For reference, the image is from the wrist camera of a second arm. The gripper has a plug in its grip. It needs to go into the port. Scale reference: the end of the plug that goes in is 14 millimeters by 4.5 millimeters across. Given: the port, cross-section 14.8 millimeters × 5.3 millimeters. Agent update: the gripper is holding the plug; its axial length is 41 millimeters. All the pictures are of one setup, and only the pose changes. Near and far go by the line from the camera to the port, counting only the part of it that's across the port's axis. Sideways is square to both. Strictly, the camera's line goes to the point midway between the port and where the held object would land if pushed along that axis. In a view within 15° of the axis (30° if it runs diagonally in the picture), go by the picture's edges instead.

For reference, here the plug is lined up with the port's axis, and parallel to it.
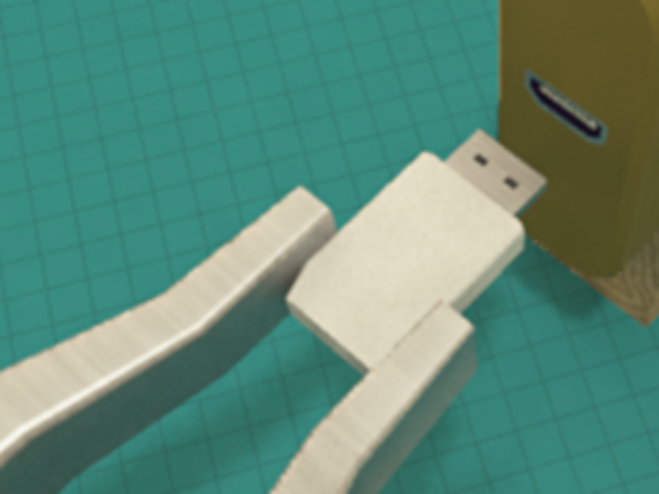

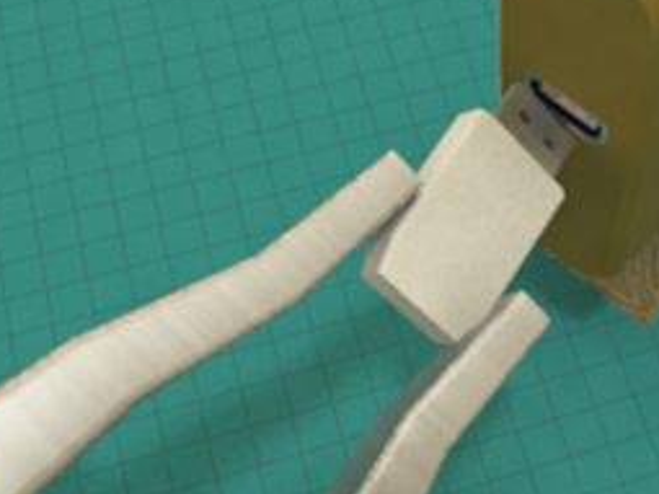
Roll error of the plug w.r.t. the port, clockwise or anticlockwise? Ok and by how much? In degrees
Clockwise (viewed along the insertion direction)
40° clockwise
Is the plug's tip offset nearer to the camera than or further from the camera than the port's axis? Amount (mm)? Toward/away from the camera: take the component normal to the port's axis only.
4.2 mm further
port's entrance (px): [565, 110]
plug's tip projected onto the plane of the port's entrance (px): [546, 108]

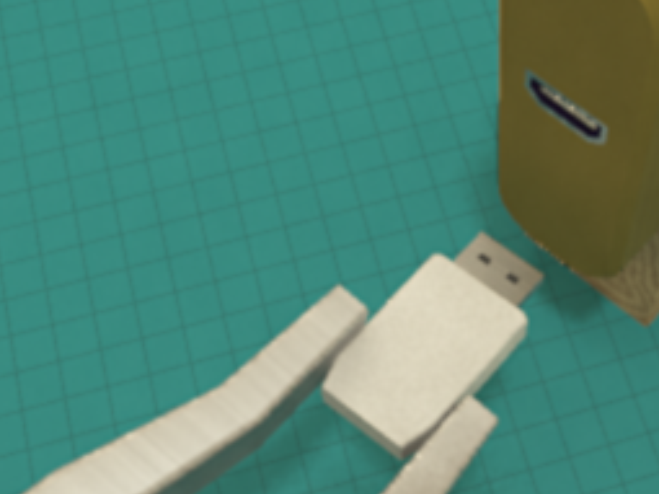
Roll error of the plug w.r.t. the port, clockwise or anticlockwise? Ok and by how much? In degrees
1° anticlockwise
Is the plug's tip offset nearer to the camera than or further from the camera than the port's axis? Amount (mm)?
26.9 mm further
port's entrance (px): [565, 110]
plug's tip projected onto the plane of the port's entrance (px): [563, 206]

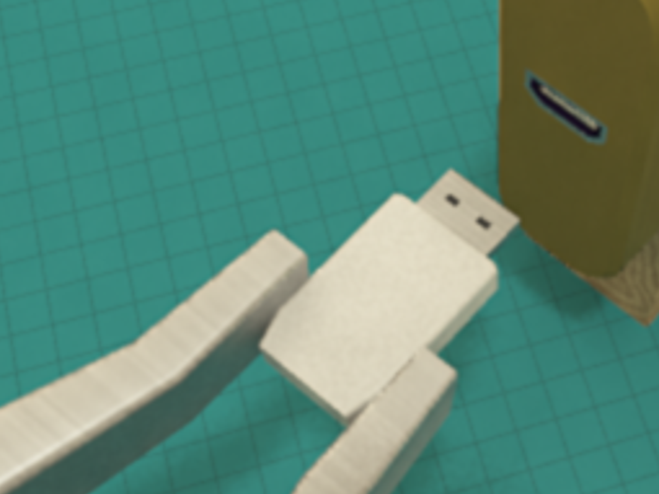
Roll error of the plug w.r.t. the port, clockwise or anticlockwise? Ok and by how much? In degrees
0°
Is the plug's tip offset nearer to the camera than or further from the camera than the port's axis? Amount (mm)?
1.9 mm further
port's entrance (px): [565, 110]
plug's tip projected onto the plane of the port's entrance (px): [566, 120]

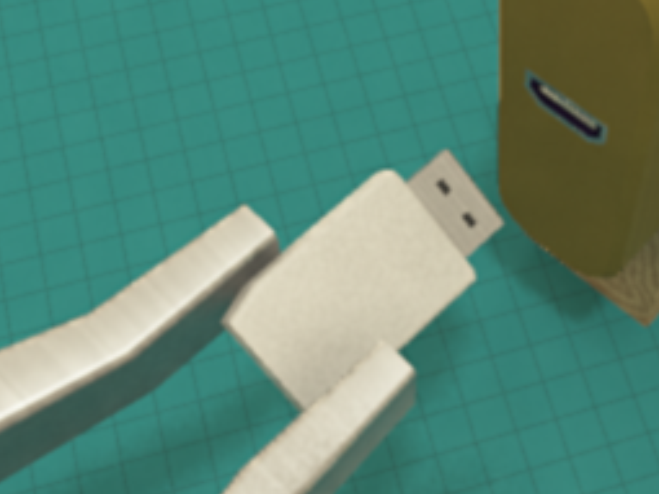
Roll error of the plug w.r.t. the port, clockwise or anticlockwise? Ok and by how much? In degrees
33° clockwise
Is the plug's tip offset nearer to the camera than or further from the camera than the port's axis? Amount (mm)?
4.5 mm nearer
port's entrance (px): [565, 110]
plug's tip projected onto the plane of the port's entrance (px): [566, 93]

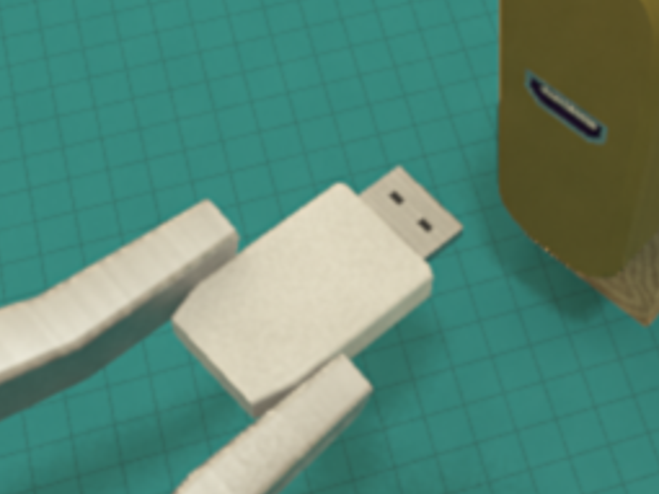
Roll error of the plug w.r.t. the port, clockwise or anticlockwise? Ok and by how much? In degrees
3° clockwise
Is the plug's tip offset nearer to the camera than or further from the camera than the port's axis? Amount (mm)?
1.4 mm nearer
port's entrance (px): [565, 110]
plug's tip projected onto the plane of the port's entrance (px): [550, 88]

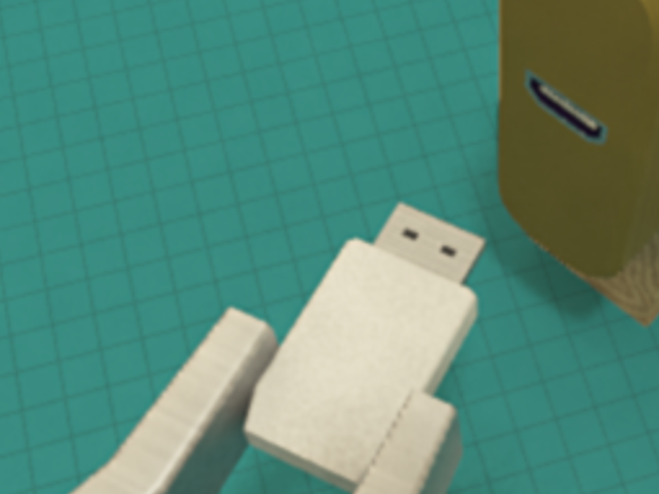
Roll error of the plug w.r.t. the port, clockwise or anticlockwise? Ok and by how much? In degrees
0°
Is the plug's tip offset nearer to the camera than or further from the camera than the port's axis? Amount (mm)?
4.6 mm nearer
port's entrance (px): [565, 110]
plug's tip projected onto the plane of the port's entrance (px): [573, 99]

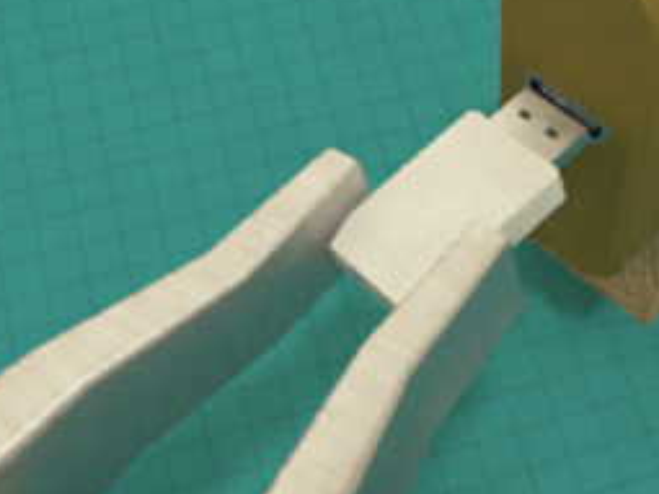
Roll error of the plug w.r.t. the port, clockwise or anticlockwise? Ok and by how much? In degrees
14° anticlockwise
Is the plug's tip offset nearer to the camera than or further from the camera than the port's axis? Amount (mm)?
2.4 mm nearer
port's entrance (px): [565, 110]
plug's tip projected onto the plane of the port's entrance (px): [570, 106]
